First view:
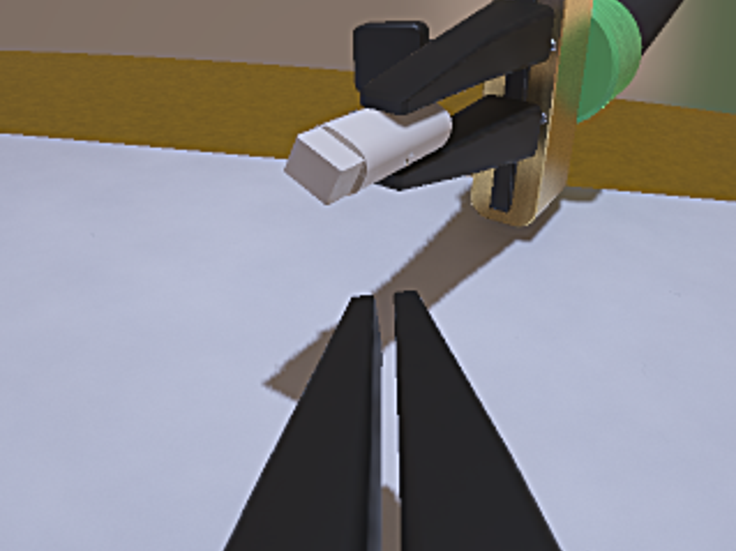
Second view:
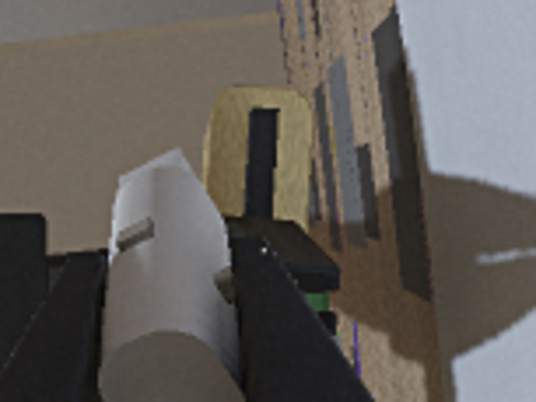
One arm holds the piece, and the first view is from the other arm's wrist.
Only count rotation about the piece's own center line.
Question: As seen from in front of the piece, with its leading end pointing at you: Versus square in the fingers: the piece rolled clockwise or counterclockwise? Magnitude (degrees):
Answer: clockwise, 22°
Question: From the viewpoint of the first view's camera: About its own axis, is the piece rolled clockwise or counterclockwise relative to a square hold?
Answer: clockwise
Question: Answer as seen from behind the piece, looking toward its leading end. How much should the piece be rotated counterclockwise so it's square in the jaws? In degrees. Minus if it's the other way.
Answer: -22
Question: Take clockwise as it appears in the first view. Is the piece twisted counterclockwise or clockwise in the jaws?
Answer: clockwise
